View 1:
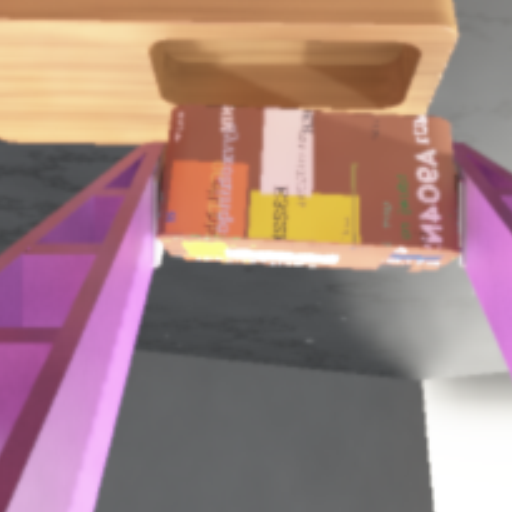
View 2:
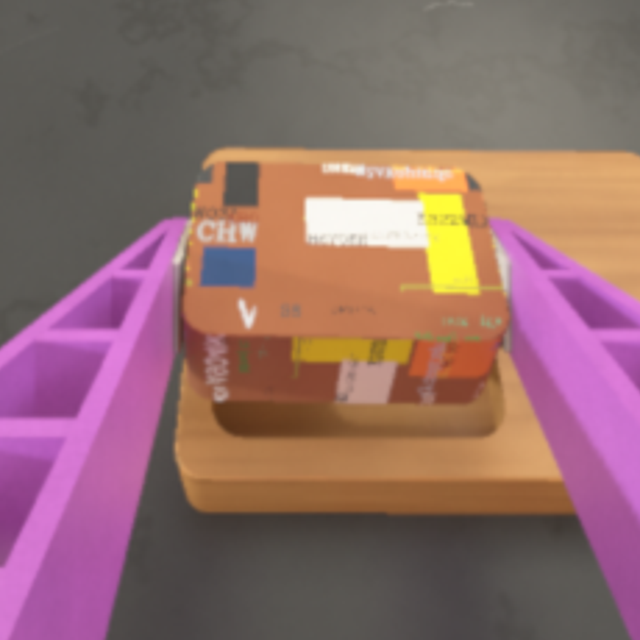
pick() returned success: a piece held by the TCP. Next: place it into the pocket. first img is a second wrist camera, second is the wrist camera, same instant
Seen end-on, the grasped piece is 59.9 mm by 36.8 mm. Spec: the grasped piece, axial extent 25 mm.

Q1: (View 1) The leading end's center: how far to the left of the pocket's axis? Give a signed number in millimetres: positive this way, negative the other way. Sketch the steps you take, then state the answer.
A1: Leading end at (307, 132), pocket at (283, 77)
Gap along the axis ≈ 13.2 mm
Pushed straight in, it lands at (305, 78)
Its miss has a component of 22.4 px to the right
Scale that way ≈ 4.15 px/mm
Offset = 22.4 / 4.15 = 5.4 mm
Final answer: -5.4

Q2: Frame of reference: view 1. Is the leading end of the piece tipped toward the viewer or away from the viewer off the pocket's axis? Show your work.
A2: If it were straight, the piece would be seen about 70° from end-on
It's seen about 76° from end-on
Its tail end leans 76 - 70 = 6° away from the viewer, so its leading end points toward the viewer
Final answer: toward

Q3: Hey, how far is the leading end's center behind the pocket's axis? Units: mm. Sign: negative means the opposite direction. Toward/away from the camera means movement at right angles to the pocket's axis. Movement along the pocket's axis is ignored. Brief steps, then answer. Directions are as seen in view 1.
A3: View 1: leading end at (307, 132), pocket at (283, 77)
View 2: leading end at (333, 310), pocket at (354, 337)
Let g be the gap along the axis, d the offset away from view 1's camera, and s the offset to the right in view 1
s ≈ 5.4 mm
In view 1 it looks 12.2 mm out along the axis: 0.92 g + 0.4 d - 0.01 s = 12.2
In view 2 it looks 4.1 mm out along the axis: 0.37 g + 0.9 d - 0.23 s = 4.1
Solving: g = 13.1 mm, d = 0.6 mm
Final answer: 0.6
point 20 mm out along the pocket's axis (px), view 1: (283, 162)
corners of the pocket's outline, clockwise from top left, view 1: (144, 38), (426, 42), (401, 110), (163, 106)
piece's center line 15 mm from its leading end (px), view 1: (305, 203)
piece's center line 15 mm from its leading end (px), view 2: (339, 270)
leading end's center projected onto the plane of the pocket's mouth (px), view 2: (330, 335)
